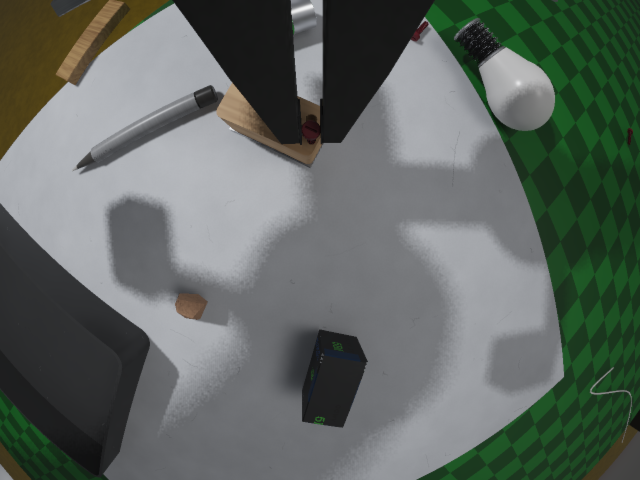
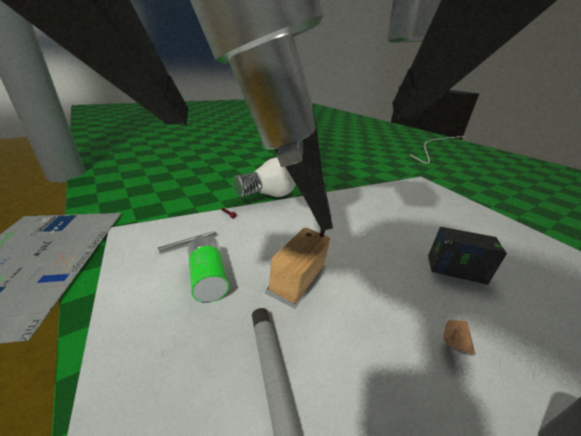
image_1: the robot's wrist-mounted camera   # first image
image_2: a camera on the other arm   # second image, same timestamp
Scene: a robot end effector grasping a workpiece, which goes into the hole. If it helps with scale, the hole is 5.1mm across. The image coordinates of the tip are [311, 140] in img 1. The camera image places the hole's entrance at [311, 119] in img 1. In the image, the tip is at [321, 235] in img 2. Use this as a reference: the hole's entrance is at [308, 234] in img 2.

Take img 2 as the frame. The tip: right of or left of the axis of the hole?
right

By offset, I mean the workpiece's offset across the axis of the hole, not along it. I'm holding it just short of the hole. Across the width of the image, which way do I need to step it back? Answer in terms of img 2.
To the left.

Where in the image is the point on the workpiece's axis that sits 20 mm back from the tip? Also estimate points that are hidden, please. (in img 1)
[310, 129]

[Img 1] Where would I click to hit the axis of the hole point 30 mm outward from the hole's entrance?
[310, 96]

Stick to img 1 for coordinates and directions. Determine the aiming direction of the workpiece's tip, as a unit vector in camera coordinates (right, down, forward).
[0.01, -0.14, 0.99]

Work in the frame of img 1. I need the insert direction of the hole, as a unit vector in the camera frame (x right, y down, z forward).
[0.01, -0.14, 0.99]

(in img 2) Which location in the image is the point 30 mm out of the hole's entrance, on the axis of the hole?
[314, 202]

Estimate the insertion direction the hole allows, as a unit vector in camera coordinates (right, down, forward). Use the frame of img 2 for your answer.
[-0.11, 0.83, 0.55]

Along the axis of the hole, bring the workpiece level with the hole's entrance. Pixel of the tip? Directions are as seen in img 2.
[321, 236]

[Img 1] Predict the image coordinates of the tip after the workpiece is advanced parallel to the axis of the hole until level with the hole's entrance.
[311, 140]

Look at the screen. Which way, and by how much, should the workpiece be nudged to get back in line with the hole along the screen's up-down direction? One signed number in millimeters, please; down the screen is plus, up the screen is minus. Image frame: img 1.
-10.5 mm

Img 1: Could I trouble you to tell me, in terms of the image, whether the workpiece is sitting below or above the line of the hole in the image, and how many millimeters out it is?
Below, 10.5 mm

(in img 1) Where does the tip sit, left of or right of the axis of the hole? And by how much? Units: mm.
right, 0.1 mm
